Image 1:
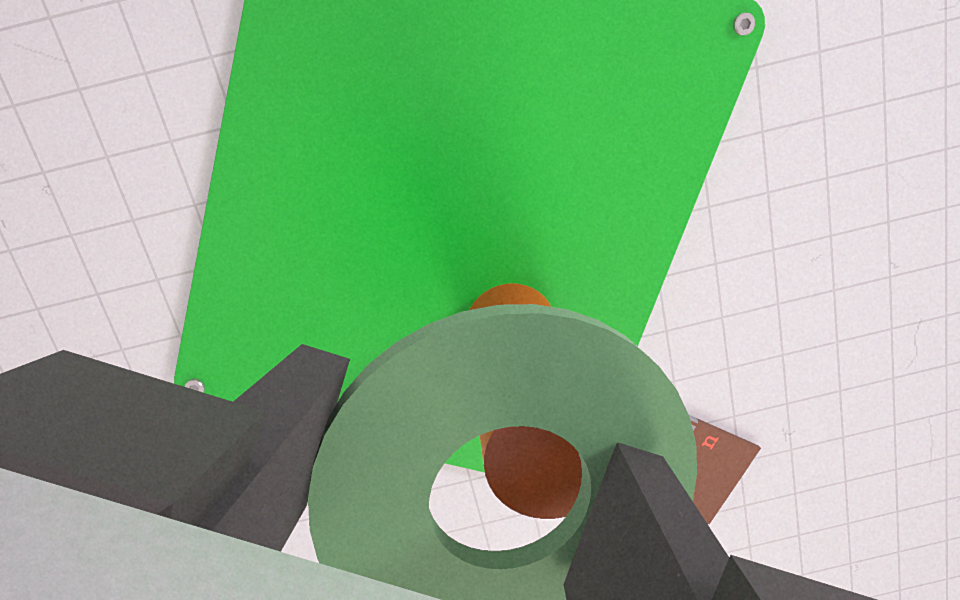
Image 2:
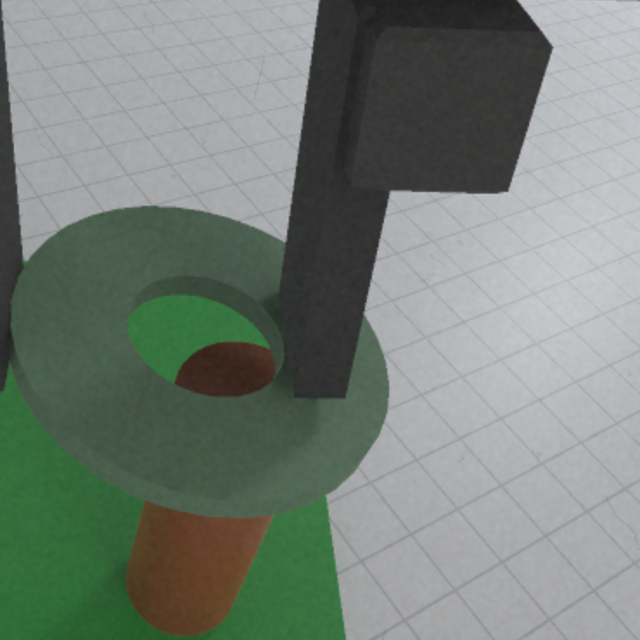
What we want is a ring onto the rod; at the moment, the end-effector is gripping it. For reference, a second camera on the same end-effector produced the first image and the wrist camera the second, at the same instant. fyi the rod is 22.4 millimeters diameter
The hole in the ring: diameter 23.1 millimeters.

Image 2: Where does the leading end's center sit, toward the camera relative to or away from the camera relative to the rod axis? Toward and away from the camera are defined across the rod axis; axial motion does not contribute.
Toward

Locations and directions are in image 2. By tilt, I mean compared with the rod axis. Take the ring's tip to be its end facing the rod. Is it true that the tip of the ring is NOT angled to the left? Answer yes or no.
no

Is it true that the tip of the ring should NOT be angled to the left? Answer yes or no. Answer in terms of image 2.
yes

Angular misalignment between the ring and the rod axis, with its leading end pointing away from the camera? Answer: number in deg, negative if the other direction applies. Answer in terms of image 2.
-3
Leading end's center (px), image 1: (505, 483)
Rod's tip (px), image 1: (553, 460)
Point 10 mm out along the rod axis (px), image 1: (564, 497)
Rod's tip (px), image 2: (246, 396)
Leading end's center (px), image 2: (199, 351)
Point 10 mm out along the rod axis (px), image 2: (260, 355)
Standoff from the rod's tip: 9.7 mm
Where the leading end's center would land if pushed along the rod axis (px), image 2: (188, 392)
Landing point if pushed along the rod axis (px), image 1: (499, 448)
